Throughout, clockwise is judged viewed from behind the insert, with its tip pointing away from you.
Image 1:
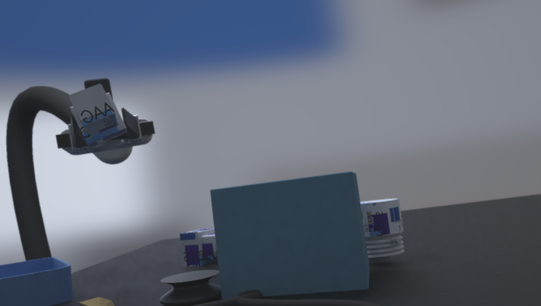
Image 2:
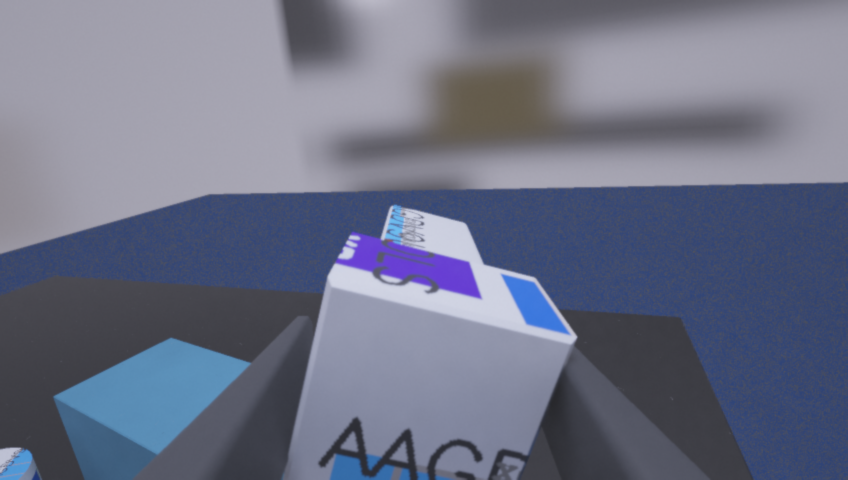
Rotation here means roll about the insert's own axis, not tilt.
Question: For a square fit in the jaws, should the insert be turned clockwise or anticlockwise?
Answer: Anticlockwise

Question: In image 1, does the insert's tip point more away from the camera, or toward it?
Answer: Toward
